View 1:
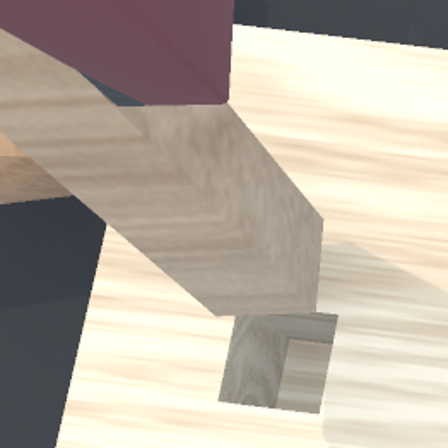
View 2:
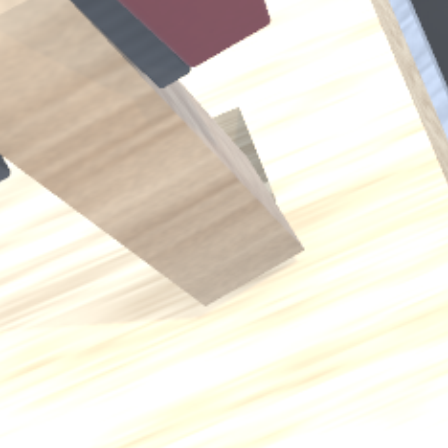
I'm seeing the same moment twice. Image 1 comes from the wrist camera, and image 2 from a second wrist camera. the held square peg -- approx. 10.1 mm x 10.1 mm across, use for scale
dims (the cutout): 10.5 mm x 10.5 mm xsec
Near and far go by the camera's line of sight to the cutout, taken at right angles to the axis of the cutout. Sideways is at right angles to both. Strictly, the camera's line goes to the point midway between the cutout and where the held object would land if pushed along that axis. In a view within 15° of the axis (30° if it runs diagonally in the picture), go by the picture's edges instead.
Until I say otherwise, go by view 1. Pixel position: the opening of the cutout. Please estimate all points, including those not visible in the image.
(278, 357)
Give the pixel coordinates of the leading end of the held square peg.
(272, 270)
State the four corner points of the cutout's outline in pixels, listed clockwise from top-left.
(238, 302), (338, 314), (319, 414), (217, 401)
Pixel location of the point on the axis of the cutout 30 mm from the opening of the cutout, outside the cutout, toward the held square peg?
(148, 271)
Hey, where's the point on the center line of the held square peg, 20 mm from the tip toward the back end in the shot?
(182, 178)
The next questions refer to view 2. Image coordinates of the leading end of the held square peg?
(228, 233)
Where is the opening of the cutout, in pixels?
(205, 175)
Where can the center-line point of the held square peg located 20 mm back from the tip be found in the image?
(151, 161)
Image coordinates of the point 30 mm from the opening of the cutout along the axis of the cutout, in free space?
(40, 21)
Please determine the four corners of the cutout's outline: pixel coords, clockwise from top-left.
(134, 149), (238, 106), (276, 202), (171, 245)
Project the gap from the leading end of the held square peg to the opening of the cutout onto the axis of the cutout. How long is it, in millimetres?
3.6 mm
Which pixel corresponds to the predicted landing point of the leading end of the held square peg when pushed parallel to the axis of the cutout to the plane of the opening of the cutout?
(244, 247)
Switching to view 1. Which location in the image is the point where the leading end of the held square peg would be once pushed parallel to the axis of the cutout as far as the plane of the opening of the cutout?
(285, 280)
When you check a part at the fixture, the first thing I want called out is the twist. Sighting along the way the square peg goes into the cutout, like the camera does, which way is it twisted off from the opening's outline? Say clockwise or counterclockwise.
counterclockwise
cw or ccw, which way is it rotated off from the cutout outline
ccw
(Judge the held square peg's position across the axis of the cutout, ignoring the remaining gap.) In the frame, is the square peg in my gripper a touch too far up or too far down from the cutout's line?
up
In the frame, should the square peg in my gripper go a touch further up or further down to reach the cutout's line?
down
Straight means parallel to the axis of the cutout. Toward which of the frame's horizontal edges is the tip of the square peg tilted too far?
Toward the bottom edge
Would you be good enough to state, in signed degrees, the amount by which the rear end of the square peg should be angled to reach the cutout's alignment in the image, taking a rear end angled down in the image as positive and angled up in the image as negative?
+6°
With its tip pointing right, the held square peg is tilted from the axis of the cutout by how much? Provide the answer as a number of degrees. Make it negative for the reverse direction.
3
